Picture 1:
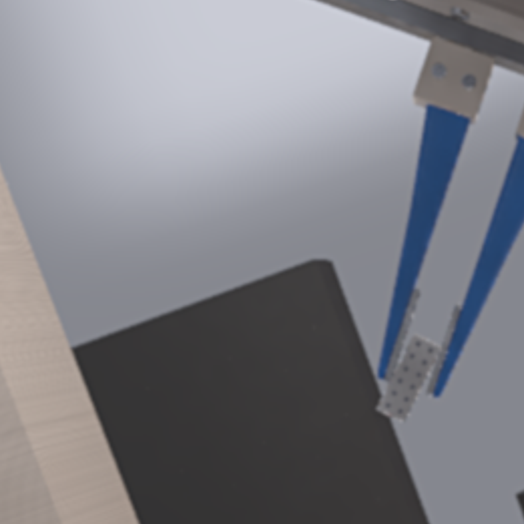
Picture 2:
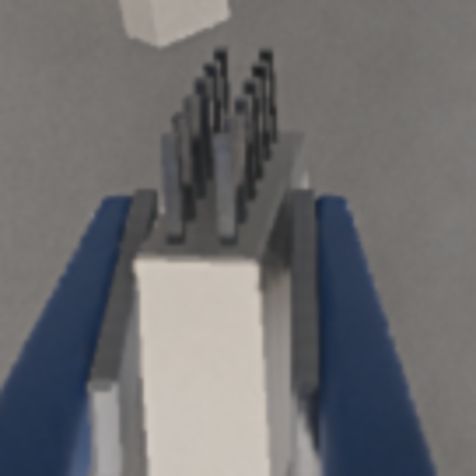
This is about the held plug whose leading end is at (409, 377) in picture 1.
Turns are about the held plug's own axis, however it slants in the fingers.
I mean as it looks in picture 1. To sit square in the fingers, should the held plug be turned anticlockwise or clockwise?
anticlockwise
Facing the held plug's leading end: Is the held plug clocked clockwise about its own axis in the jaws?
yes
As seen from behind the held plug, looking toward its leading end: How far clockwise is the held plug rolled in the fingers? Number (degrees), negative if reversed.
-8
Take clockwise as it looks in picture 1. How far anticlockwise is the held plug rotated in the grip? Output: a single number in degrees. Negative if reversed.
-8
